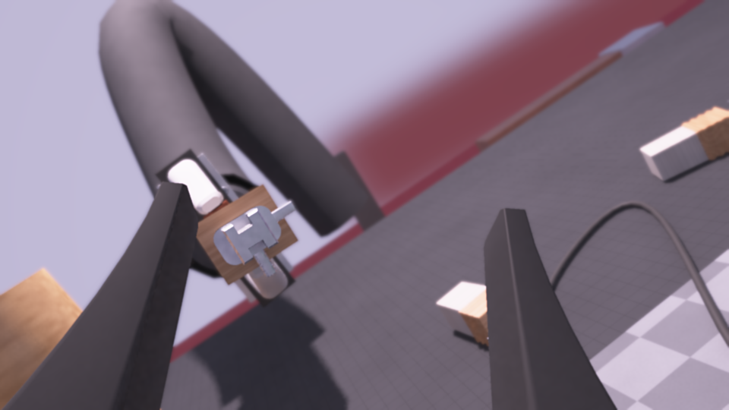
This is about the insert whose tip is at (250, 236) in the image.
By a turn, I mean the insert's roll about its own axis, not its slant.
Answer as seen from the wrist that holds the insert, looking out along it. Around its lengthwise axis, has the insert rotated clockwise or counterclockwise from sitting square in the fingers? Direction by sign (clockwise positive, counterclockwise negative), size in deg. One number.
-6
